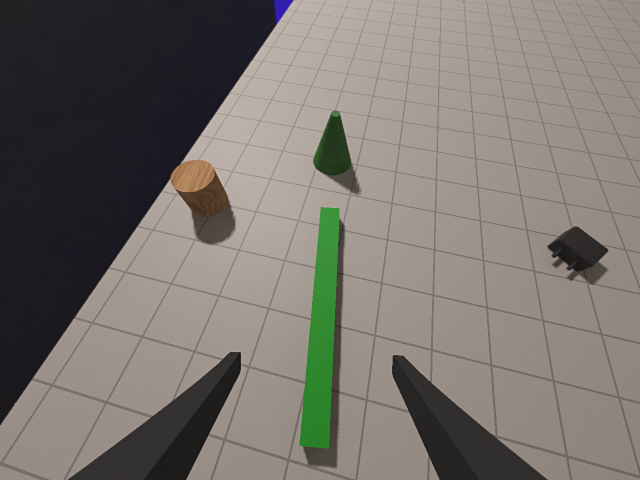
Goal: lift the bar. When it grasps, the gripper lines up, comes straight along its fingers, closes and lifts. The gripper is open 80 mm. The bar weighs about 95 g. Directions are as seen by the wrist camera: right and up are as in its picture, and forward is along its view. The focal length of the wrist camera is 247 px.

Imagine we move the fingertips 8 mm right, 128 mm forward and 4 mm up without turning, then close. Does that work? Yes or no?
Yes

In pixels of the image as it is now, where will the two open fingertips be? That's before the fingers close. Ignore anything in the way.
(287, 296) and (364, 298)

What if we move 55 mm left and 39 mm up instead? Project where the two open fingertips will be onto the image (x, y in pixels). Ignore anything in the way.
(135, 286) and (287, 290)

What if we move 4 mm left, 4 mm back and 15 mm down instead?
(230, 395) and (386, 398)

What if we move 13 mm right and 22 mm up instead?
(264, 319) and (416, 322)

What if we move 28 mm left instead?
(188, 361) and (340, 364)

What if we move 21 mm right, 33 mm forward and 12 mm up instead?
(288, 318) and (409, 320)

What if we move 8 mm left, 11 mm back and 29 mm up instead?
(218, 312) and (383, 316)

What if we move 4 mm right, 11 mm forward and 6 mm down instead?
(254, 362) and (393, 365)
